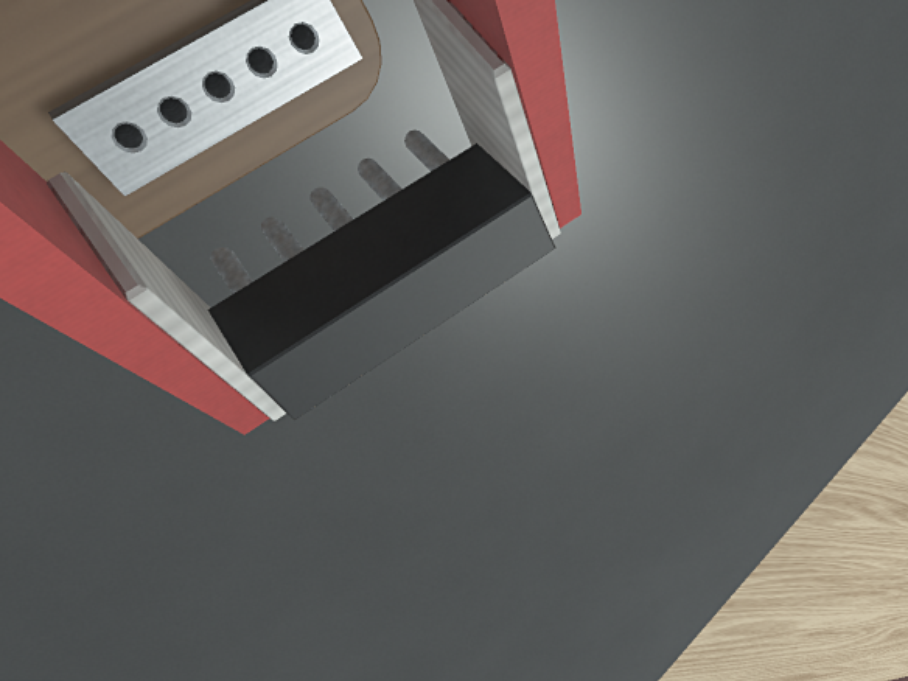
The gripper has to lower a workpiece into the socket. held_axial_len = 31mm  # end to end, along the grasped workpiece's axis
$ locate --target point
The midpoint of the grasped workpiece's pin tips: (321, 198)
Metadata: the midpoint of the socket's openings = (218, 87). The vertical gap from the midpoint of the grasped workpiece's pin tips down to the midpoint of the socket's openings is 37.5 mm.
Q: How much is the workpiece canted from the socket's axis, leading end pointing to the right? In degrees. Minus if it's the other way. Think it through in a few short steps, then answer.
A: Leading end at (321, 198)
30 mm back along its center line: (409, 303)
If it were straight, that would be at (409, 305)
The difference has a component of 0.1 px to the right
At about 7.89 px/mm, that's 0.1 / 7.89 = 0.0 mm
Its back end leans asin(0.0 / 30) = 0° that way
So: 0

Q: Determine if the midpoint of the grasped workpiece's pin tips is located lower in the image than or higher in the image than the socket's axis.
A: lower

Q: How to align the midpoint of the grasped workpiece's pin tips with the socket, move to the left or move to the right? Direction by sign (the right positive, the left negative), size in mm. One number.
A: -1.9
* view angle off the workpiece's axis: 29°
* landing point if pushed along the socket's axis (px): (235, 93)
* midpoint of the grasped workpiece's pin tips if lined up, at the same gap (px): (303, 191)
